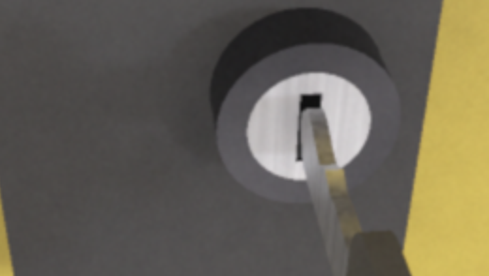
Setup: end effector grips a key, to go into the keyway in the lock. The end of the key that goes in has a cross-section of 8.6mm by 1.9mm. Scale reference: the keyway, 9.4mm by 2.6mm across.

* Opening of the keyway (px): (308, 128)
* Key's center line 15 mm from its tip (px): (331, 195)
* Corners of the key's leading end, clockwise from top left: (301, 112), (317, 111), (316, 130), (300, 131)
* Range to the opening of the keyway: 12.1 cm
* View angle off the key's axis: 33 degrees
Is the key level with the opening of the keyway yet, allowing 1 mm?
Yes
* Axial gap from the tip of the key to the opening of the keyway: 0.2 mm
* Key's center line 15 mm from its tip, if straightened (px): (331, 195)
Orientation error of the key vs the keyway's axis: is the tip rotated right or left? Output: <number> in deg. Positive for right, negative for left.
0
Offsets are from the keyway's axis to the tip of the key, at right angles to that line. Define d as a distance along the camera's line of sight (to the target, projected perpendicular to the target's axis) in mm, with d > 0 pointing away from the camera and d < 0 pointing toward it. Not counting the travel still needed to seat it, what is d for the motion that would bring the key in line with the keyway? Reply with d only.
0.9
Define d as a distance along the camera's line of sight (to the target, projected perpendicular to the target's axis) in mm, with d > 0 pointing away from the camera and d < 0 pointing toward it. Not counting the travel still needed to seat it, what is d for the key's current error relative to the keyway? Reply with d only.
-0.9
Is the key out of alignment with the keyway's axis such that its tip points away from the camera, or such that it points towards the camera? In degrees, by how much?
0 degrees
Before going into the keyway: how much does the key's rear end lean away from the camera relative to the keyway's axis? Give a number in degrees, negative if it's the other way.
0
